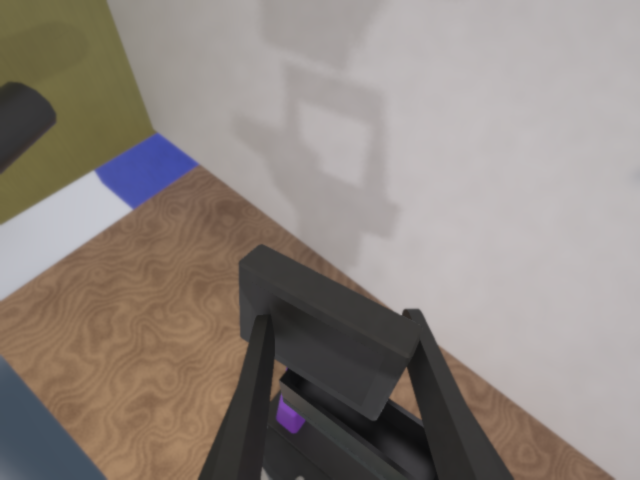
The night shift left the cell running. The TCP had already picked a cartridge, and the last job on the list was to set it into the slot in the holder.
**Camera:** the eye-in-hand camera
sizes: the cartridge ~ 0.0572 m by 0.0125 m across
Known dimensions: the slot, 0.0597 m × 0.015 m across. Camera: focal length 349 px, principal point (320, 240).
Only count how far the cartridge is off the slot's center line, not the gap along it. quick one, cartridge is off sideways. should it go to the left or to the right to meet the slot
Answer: to the right

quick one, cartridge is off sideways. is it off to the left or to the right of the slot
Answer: to the left

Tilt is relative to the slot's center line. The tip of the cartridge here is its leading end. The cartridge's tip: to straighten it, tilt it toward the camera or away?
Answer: Away, by 6.1°.

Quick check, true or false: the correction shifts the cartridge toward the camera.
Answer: True

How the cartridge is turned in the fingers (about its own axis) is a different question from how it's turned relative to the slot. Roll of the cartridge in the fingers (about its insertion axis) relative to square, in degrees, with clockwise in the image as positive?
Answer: 31.4°

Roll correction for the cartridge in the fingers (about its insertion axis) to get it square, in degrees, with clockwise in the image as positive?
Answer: -31.4°

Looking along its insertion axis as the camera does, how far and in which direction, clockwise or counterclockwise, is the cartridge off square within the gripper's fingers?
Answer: It's 31.4° clockwise off square in the fingers.

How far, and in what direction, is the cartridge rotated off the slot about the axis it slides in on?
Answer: 5.7 degrees counterclockwise

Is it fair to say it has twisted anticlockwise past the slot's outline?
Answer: Yes

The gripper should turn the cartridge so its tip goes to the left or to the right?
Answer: So the tip goes to the right.

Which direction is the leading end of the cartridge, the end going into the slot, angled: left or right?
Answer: left

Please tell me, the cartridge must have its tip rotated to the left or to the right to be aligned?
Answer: To the right.
